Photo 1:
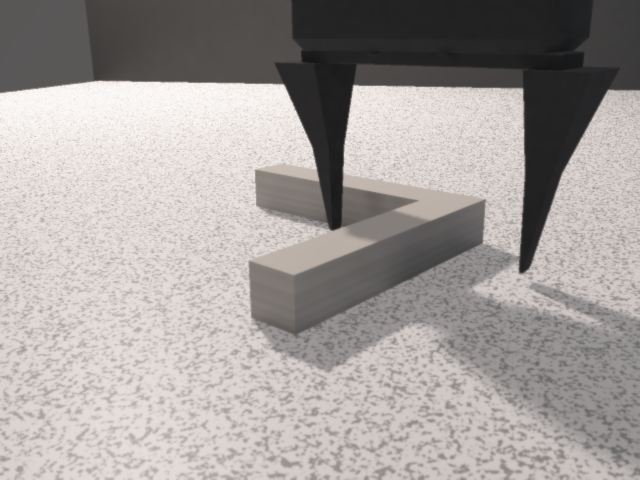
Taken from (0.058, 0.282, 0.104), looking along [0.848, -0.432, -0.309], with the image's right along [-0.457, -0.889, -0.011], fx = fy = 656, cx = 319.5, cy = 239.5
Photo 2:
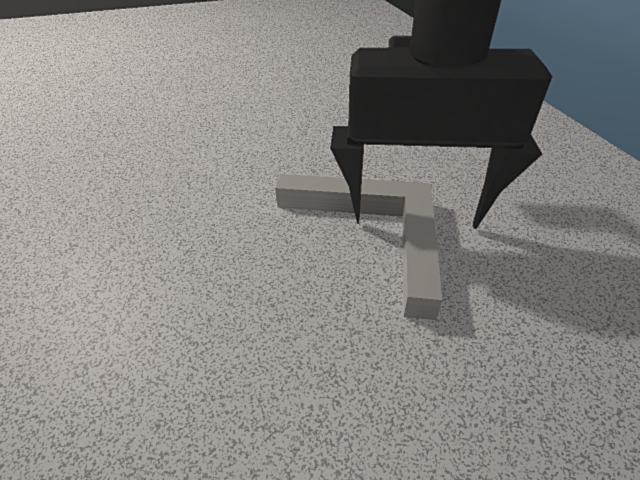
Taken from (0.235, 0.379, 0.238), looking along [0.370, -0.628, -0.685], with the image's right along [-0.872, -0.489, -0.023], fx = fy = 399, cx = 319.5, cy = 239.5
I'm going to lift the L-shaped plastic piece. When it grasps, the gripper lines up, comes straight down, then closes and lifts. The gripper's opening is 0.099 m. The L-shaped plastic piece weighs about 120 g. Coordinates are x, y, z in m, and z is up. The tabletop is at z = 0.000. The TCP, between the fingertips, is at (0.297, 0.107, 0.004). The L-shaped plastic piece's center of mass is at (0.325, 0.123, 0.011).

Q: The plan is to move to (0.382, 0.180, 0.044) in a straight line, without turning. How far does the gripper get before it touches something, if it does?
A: About 0.042 m
